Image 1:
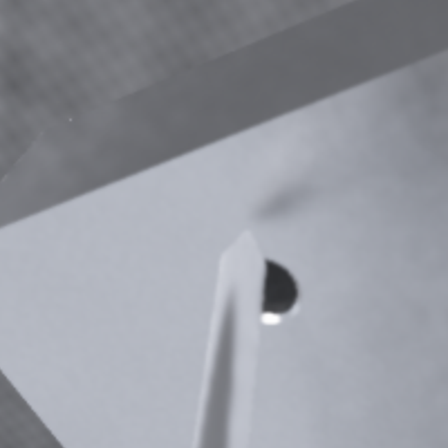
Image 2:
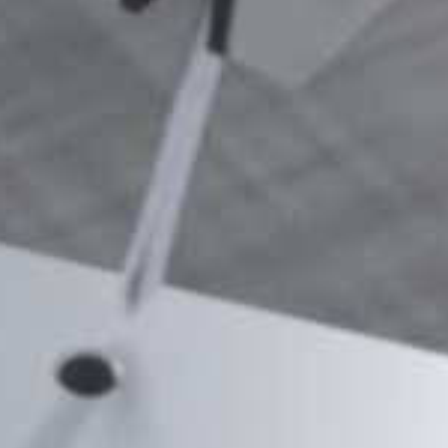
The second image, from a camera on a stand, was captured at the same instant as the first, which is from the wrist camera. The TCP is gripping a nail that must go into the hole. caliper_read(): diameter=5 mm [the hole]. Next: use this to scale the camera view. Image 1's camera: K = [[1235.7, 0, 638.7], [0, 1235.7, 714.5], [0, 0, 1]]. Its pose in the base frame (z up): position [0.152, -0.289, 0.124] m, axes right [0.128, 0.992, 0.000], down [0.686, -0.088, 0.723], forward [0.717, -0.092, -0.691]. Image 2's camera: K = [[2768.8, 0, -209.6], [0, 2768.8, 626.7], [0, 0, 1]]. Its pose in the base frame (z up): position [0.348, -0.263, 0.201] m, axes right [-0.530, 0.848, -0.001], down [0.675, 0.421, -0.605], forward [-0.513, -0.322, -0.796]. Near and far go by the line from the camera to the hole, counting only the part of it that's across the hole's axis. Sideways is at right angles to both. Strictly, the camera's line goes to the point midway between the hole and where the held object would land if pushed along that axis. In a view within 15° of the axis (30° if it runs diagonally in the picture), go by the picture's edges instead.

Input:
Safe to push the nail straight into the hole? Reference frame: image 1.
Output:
No. Swing the nail's tail end 9° left, pivoting on its tip. Shift the nail 3.2 mm right and 4.9 mm farther from the camera. Then push it straight in.
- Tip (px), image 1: [247, 232]
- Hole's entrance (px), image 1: [267, 291]
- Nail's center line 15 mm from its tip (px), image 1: [234, 337]
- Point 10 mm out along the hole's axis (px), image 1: [240, 352]
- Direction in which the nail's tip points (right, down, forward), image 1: [-0.14, -0.76, 0.64]
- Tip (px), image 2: [128, 320]
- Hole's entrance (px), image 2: [87, 371]
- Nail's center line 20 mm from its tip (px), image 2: [171, 173]
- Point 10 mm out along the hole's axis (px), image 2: [97, 289]
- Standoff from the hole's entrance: 1.5 mm
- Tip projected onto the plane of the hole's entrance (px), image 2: [126, 333]
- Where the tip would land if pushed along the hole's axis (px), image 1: [251, 224]
